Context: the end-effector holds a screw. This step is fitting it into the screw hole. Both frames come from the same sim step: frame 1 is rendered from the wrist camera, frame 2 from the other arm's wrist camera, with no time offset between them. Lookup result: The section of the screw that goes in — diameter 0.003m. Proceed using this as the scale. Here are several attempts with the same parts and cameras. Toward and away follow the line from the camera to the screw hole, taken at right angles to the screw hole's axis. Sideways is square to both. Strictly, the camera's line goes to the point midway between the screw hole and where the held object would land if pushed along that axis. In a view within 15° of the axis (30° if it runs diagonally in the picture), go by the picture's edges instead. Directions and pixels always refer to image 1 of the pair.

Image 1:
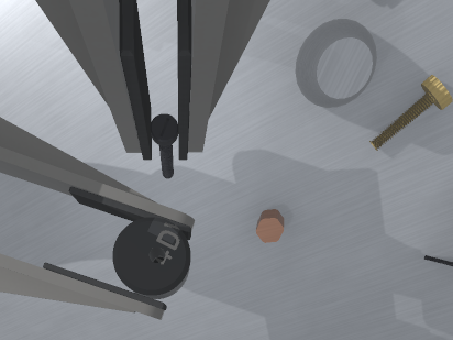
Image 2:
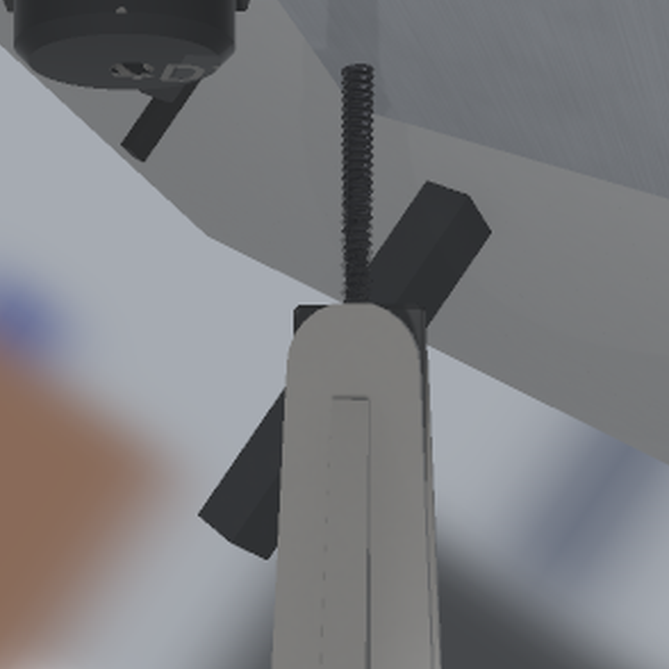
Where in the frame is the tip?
(167, 173)
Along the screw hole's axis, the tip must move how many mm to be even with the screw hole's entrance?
1.1 mm

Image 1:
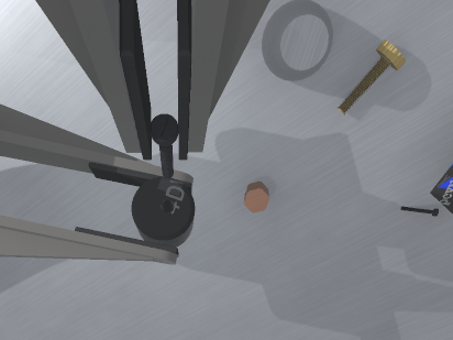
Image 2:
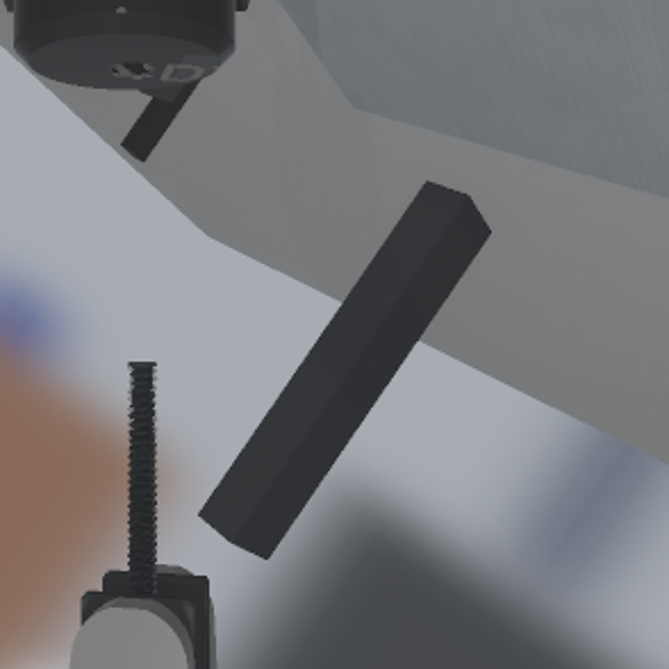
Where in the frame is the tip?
(167, 173)
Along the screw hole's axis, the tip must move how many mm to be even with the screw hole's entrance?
28.2 mm

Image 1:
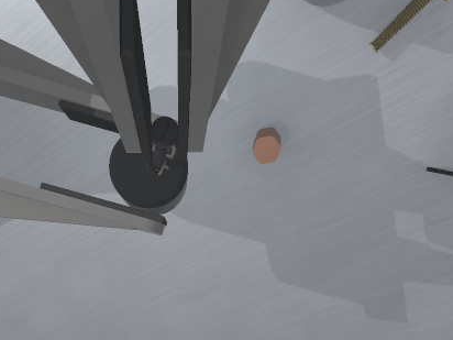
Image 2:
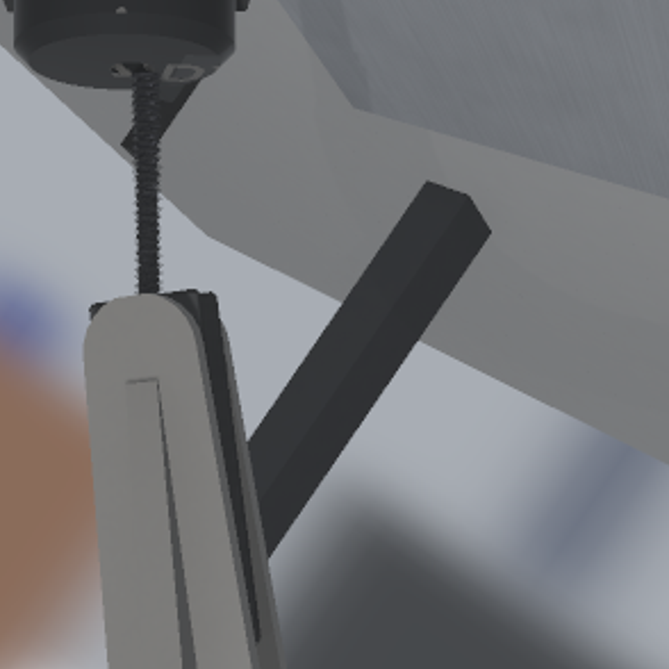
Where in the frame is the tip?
(158, 161)
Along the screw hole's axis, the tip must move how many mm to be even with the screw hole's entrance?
0.3 mm

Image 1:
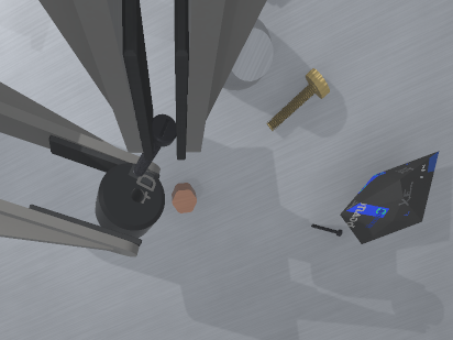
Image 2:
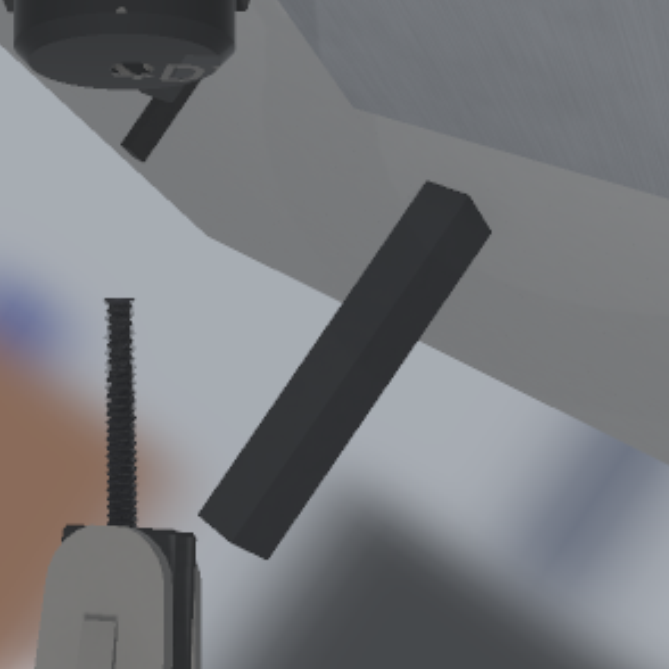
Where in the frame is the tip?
(138, 171)
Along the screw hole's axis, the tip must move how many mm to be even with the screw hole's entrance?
22.1 mm

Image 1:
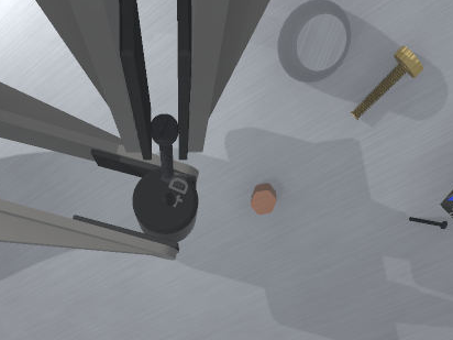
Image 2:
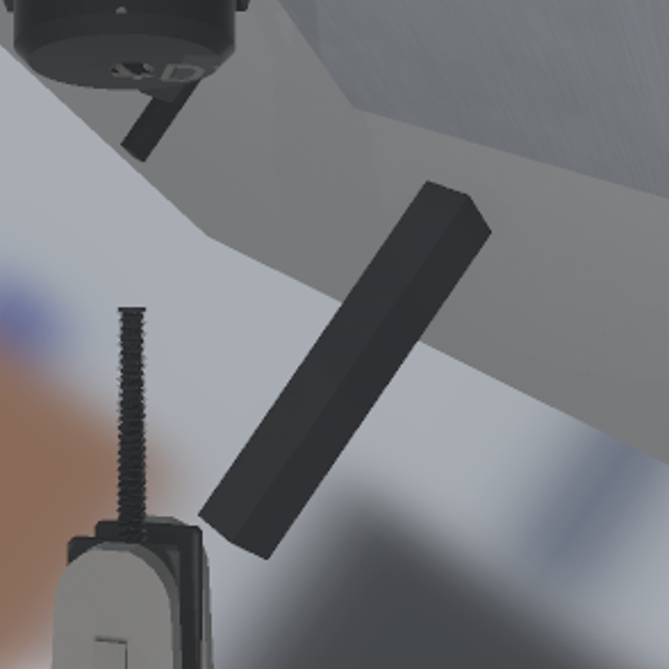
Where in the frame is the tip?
(167, 173)
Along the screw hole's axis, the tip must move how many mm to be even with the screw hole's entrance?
22.9 mm
